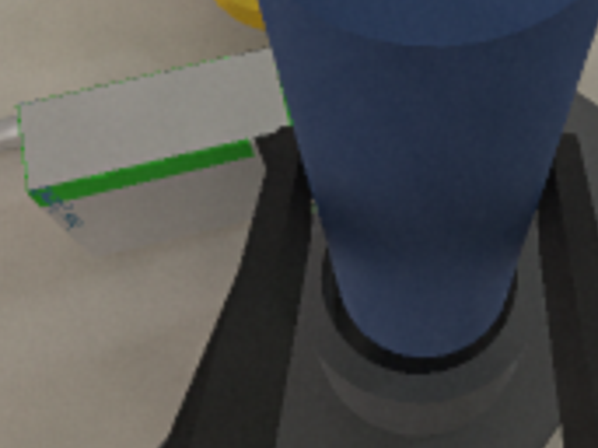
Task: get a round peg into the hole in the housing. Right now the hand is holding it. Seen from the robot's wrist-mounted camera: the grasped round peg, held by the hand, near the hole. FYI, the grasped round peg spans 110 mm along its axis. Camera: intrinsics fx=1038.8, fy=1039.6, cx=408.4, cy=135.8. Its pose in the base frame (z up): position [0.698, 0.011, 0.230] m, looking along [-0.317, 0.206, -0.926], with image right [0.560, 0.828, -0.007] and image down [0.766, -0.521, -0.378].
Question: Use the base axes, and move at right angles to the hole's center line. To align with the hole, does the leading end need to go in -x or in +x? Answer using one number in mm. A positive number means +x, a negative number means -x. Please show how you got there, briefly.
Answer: Move right ≈ -0.8 mm, along [0.56, 0.83, 0.00]
Move down in the image ≈ -0.8 mm, along [0.83, -0.56, 0.00]
x: -0.8 × 0.56 + -0.8 × 0.83 = -1.1 mm
Answer: -1.1
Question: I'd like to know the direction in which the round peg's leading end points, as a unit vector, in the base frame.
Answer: [0.00, 0.00, -1.00]
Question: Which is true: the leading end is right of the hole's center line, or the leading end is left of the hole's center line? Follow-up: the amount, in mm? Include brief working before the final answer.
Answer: Leading end at [423, 270], hole at [419, 275]
Gap along the axis ≈ 5.9 mm
Pushed straight in, it lands at [423, 279]
Its miss has a component of 4.5 px right
Scale that way ≈ 5.81 px/mm
Offset = 4.5 / 5.81 = 0.8 mm
Answer: right, 0.8 mm
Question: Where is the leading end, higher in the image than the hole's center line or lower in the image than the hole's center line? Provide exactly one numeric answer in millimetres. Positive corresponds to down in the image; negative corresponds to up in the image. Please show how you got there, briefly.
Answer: Leading end at [423, 270], hole at [419, 275]
Gap along the axis ≈ 5.9 mm
Pushed straight in, it lands at [423, 279]
Its miss has a component of 4.7 px down in the image
Scale that way ≈ 5.68 px/mm
Offset = 4.7 / 5.68 = 0.8 mm
Answer: 0.8
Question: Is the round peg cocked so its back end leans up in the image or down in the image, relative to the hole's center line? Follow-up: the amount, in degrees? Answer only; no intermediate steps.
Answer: 0°
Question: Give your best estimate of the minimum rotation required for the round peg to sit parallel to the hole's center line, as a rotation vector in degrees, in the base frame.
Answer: [0, 0, 0]
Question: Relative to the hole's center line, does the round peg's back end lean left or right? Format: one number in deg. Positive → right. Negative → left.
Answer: 0
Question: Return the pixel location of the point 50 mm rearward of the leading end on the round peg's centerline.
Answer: [426, 165]
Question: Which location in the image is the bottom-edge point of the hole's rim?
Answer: [419, 374]
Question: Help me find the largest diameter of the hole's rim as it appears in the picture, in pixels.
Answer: 196 px
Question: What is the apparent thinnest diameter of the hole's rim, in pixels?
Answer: 190 px
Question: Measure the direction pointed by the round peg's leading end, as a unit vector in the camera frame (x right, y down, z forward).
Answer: [0.01, 0.38, 0.93]
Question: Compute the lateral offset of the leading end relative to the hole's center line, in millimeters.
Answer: 1.1 mm
